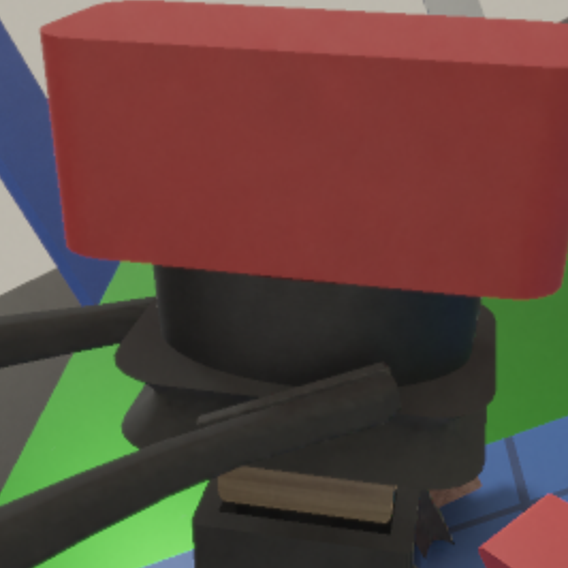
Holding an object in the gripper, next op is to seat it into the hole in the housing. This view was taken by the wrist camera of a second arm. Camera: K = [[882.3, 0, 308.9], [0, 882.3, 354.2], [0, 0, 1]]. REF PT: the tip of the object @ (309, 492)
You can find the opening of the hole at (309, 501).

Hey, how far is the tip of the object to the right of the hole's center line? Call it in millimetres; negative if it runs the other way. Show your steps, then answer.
Leading end at (309, 492), hole at (309, 501)
Gap along the axis ≈ 1.7 mm
Pushed straight in, it lands at (309, 501)
Its miss has a component of 0.0 px to the right
Scale that way ≈ 6.98 px/mm
Offset = 0.0 / 6.98 = 0.0 mm
Answer: 0.0
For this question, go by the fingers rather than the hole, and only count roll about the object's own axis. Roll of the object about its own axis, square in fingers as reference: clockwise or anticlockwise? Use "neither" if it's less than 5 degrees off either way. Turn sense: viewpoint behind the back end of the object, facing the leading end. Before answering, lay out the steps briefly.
Across its leading end, its midline runs from (231, 481) to (389, 503)
Square in the fingers, that would run from (228, 499) to (387, 485)
So it's rolled about 19° clockwise
Answer: clockwise
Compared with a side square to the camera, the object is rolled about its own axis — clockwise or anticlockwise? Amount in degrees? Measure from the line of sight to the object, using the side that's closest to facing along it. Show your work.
Across its leading end, its midline runs from (231, 481) to (389, 503)
Square to the camera, that would run from (228, 490) to (389, 494)
So it's rolled about 9° clockwise
Answer: 9 degrees clockwise
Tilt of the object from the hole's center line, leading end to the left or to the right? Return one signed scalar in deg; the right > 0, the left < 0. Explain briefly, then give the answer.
Leading end at (309, 492)
50 mm back along its center line: (318, 146)
If it were straight, that would be at (316, 147)
The difference has a component of 2.6 px to the right
At about 8.8 px/mm, that's 2.6 / 8.8 = 0.3 mm
Its back end leans asin(0.3 / 50) = 0° that way
Answer: 0
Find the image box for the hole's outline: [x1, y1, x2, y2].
[218, 471, 396, 534]
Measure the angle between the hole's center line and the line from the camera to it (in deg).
50
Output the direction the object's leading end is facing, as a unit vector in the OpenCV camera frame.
[-0.02, 0.86, 0.50]
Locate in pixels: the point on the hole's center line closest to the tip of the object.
(309, 492)
